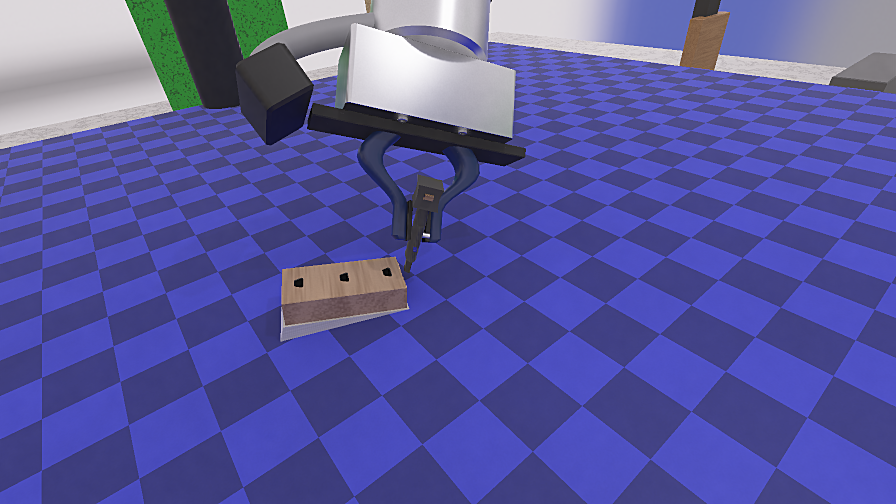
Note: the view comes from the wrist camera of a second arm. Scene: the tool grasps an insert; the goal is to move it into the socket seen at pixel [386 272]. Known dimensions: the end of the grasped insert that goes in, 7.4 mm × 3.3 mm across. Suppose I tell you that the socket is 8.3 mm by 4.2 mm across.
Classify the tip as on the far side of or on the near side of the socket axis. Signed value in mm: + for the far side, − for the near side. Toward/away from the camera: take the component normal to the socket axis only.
0.6

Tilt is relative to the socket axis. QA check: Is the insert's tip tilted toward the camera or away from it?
The tip is tilted 2.7° toward the camera.

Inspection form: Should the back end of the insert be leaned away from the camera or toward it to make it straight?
The back end should be leaned 2.7° toward the camera.

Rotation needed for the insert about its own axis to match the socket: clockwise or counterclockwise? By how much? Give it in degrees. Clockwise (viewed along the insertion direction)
Can't tell exactly from this view: probably between 15.0° clockwise and 17.0° counterclockwise. I'd look again from closer, or from another side.

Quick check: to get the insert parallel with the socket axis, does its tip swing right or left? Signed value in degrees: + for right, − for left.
12.5

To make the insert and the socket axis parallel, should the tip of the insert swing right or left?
Right

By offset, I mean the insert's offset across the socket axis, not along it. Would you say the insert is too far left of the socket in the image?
No
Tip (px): (406, 269)
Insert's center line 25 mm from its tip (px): (416, 231)
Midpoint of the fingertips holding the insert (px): (416, 241)
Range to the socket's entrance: 24.6 cm
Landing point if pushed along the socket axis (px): (406, 271)
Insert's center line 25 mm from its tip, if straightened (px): (407, 231)
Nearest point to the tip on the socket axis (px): (386, 270)
